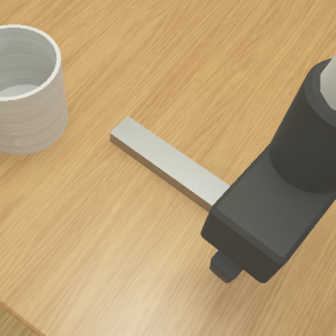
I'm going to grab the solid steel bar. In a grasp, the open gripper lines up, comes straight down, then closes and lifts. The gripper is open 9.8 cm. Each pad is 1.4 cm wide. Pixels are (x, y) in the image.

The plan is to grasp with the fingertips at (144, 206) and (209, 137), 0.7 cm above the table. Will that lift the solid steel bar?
Yes.
